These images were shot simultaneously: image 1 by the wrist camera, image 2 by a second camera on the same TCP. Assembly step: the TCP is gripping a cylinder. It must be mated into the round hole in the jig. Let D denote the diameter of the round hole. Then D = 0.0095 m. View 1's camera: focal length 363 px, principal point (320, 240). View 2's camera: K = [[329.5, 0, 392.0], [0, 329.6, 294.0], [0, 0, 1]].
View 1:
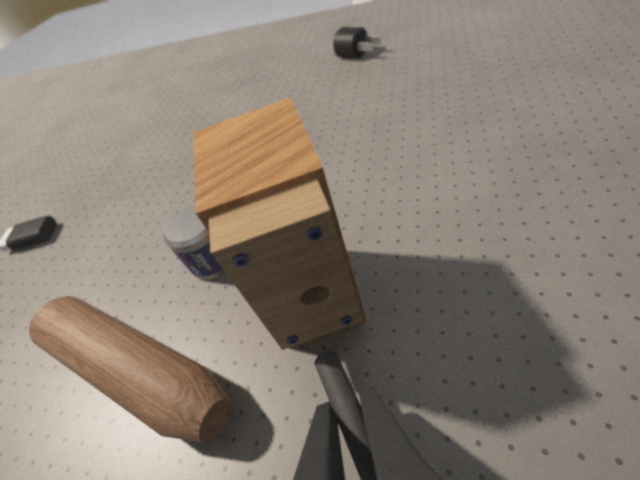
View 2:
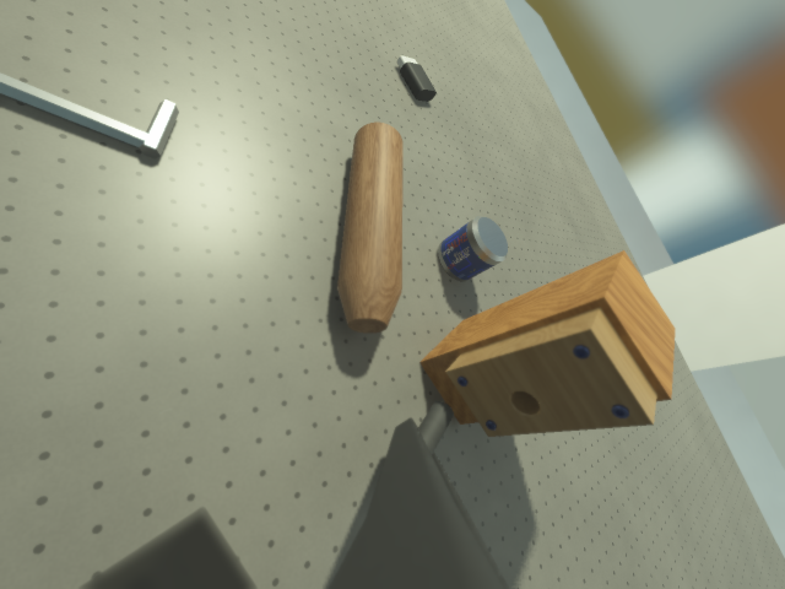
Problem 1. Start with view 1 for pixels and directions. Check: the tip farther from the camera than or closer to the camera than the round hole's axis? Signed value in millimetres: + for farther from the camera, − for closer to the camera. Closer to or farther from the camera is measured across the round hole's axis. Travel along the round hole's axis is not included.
33.0
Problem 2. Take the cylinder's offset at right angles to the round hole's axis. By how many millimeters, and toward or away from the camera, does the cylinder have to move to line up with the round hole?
33.0 mm toward the camera.
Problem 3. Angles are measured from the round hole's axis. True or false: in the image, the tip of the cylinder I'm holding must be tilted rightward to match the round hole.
True
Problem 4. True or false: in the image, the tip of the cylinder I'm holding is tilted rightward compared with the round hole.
False
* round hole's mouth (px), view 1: (316, 296)
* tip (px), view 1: (324, 356)
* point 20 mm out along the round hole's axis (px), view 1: (333, 355)
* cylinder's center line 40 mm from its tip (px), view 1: (374, 472)
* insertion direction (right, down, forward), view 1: [-0.25, -0.69, 0.68]
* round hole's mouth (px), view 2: (524, 403)
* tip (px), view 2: (444, 407)
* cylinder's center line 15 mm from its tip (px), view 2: (427, 437)
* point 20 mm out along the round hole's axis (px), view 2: (502, 445)
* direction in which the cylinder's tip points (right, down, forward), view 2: [0.54, -0.50, 0.68]
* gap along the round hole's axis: 3.6 mm
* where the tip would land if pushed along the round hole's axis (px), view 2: (448, 402)
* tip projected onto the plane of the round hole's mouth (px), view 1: (322, 347)
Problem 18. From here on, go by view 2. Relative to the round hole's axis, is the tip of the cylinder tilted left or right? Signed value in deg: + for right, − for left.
-6
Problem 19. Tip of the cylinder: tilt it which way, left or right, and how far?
6° to the right
